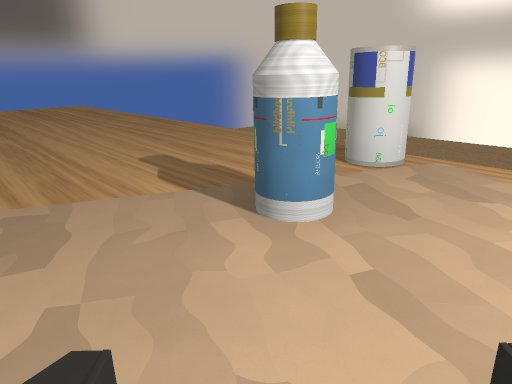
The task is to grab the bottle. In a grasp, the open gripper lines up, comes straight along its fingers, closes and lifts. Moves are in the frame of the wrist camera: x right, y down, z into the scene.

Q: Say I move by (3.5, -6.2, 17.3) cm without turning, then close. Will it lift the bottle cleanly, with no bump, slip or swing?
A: Yes

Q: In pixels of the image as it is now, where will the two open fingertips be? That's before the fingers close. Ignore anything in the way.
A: (252, 173) and (387, 170)
